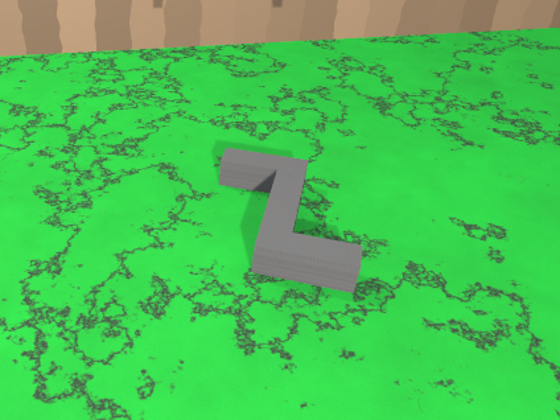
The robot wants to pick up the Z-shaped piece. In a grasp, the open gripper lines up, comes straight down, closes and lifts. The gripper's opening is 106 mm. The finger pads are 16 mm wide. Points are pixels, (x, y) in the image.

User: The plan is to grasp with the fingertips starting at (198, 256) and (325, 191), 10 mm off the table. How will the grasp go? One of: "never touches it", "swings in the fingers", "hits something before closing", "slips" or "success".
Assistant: success
